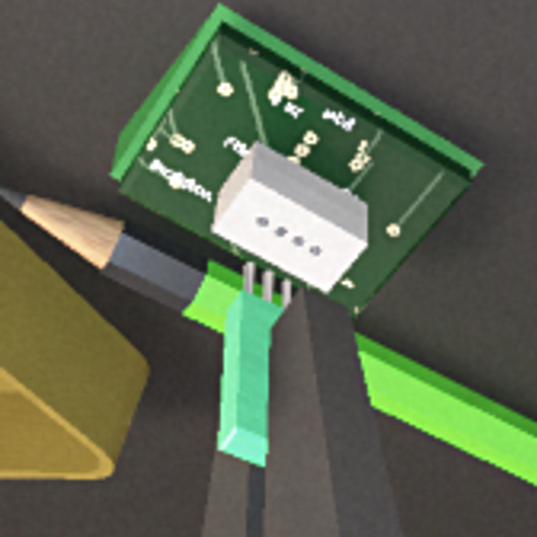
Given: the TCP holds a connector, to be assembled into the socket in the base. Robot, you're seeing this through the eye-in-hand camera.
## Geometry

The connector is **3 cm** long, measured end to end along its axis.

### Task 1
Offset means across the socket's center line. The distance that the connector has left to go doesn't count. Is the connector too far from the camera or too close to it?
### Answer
Too far from the camera, by 1 mm.
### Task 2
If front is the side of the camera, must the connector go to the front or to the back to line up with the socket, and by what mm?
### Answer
To the front, 1 mm.
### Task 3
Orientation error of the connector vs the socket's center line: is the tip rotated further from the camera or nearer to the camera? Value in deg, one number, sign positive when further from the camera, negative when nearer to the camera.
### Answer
1
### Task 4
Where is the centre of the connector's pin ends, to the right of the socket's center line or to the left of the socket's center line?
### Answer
left
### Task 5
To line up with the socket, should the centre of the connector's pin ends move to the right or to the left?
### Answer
right
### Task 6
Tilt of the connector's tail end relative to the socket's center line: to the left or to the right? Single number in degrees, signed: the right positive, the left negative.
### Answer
3
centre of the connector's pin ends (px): (277, 278)
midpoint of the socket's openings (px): (289, 237)
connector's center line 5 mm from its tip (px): (277, 304)
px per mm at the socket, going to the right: 8.3
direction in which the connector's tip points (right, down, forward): [0.00, -0.65, 0.76]
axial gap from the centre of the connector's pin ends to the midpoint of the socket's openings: 6 mm
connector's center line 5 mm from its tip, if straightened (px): (275, 304)
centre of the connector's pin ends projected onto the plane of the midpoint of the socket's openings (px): (281, 246)
